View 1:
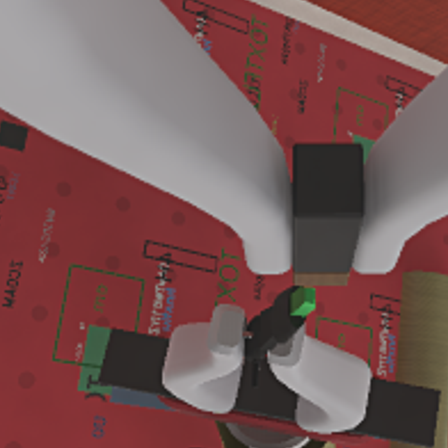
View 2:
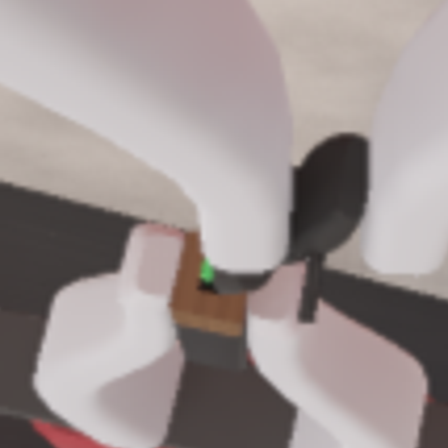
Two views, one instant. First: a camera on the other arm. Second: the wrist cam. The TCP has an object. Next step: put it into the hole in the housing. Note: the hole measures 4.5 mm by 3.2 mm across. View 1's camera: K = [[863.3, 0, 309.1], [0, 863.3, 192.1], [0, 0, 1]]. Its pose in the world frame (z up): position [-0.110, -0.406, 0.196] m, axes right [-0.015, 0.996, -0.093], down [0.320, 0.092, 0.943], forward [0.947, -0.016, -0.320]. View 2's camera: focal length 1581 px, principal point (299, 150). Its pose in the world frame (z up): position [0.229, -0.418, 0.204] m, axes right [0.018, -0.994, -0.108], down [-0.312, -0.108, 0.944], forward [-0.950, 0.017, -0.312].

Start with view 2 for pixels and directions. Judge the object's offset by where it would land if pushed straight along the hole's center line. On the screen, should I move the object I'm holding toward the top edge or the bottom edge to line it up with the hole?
top

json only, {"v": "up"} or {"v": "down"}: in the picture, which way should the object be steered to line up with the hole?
{"v": "up"}

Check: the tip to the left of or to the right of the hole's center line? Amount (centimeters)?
0.1 cm right

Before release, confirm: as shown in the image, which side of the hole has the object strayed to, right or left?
Right

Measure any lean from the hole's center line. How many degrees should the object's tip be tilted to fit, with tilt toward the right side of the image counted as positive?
15°

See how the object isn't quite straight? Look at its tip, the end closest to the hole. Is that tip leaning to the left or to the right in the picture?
Left

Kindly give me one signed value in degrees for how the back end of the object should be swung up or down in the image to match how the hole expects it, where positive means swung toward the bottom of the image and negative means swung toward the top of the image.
-5°

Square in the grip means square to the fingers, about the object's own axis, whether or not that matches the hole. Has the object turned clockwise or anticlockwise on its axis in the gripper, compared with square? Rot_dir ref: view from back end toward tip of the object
clockwise
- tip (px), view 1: (309, 295)
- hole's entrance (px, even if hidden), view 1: (319, 256)
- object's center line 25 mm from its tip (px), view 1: (276, 322)
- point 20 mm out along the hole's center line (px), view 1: (316, 283)
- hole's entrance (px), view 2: (213, 276)
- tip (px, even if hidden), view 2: (214, 264)
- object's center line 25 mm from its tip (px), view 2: (272, 228)
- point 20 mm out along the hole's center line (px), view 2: (207, 237)
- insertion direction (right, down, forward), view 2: [-0.02, 0.30, 0.95]
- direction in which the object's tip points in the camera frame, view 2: [-0.28, 0.21, 0.94]
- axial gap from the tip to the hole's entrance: 1.9 cm
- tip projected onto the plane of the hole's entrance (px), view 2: (219, 298)
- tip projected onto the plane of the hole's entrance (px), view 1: (311, 271)

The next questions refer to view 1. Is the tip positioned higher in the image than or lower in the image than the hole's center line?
lower

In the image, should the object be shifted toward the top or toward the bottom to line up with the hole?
Toward the top
